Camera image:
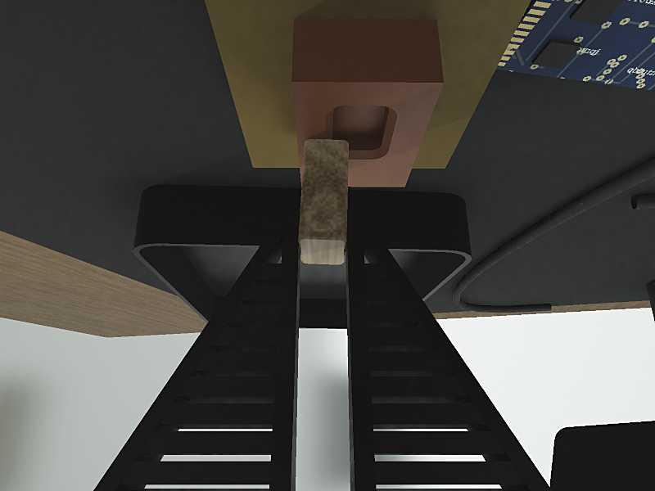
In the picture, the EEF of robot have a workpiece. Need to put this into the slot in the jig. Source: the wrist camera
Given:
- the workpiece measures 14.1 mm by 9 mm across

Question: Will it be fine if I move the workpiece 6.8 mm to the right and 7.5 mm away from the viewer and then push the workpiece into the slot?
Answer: No. That move goes the wrong way. Shift the workpiece 6.8 mm to the right and 7.5 mm toward the viewer. Then slide it straight in.
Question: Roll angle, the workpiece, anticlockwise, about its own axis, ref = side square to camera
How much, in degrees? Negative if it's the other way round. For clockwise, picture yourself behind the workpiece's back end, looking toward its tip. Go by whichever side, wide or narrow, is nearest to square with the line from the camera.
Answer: 1.0
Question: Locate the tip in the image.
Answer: [326, 157]
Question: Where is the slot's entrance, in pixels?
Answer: [359, 135]
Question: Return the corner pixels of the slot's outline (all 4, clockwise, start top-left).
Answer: [333, 110], [390, 110], [380, 156], [332, 155]
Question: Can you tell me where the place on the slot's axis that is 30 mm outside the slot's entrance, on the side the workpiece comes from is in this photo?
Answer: [362, 279]
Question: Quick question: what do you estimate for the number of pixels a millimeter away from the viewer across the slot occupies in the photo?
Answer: 2.9
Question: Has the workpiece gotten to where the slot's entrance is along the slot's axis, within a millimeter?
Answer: yes
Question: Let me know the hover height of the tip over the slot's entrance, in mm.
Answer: 0.5
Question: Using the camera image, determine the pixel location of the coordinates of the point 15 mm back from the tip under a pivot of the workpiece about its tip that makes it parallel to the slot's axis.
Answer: [326, 221]
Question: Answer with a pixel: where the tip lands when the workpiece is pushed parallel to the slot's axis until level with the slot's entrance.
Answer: [326, 155]
